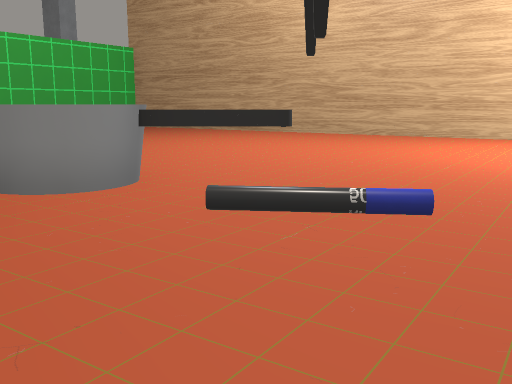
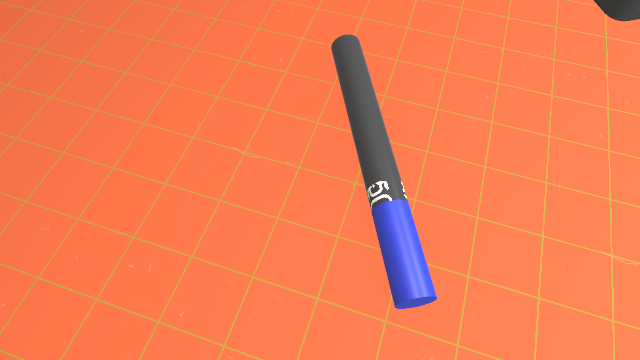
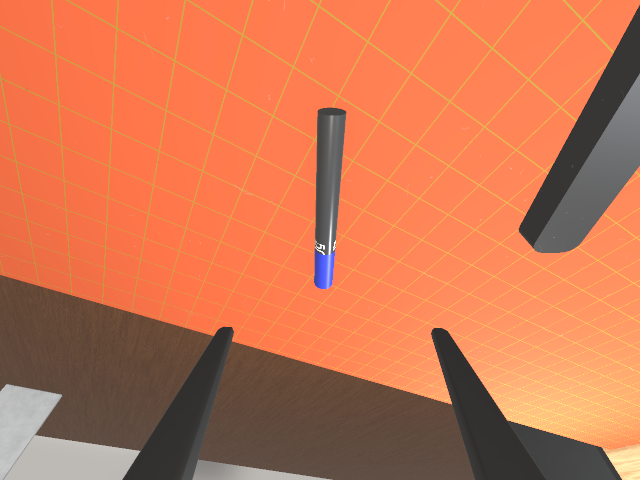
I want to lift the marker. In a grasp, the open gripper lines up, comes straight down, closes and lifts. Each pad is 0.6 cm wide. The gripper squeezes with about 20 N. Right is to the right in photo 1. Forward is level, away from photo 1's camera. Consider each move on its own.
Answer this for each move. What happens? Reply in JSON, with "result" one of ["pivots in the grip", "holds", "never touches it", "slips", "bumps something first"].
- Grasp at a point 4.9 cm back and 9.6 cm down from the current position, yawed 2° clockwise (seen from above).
{"result": "bumps something first"}
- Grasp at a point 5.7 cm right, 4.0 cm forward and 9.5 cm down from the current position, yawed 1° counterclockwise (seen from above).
{"result": "bumps something first"}
